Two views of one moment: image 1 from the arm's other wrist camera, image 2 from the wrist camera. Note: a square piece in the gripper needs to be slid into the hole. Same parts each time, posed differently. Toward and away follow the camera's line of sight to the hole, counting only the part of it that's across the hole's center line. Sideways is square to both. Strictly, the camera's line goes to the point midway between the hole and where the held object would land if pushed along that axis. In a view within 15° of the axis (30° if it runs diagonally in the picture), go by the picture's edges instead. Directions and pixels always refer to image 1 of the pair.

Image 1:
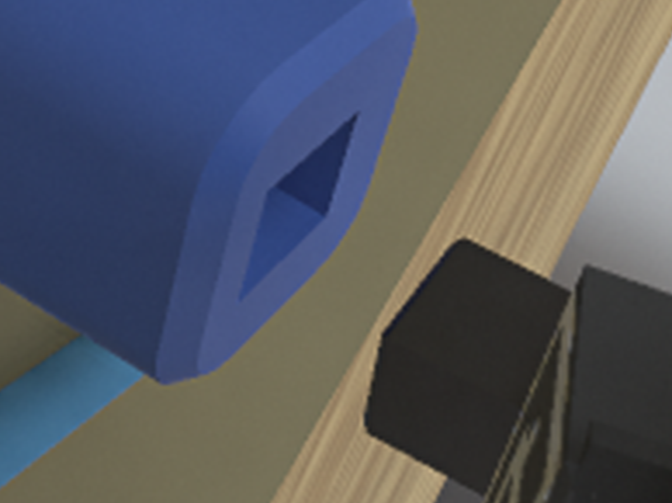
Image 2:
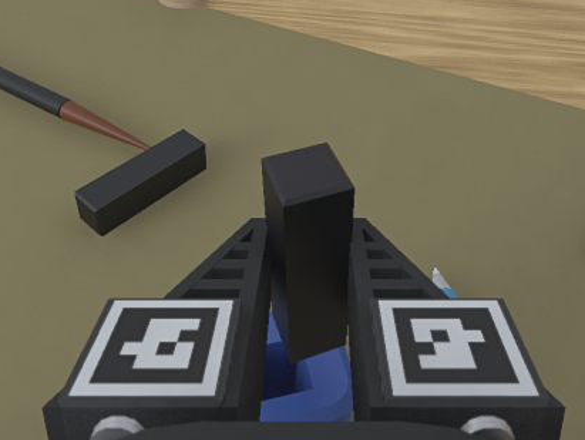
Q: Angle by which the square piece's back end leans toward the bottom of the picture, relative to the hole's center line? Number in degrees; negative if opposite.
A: -3
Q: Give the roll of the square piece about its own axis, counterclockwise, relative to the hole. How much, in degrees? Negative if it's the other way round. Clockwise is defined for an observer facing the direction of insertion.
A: 5
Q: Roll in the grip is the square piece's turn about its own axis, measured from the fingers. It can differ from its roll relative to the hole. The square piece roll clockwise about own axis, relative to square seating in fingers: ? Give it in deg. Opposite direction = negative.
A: -20
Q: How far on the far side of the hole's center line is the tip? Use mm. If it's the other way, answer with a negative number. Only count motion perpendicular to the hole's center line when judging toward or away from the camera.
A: 4
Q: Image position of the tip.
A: (407, 329)

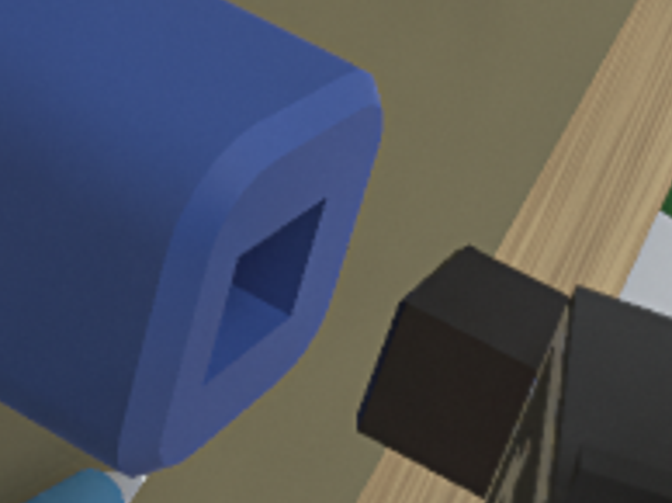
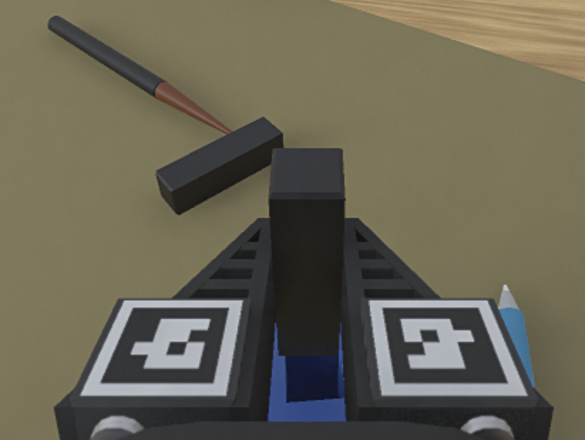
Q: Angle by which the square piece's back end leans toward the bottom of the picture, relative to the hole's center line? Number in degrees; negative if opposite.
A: -1
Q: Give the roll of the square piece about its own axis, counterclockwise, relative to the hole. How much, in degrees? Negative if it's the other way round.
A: -4
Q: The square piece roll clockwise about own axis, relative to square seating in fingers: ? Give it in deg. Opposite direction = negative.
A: 0
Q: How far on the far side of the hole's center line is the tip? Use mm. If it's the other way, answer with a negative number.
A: 2
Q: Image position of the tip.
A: (406, 330)
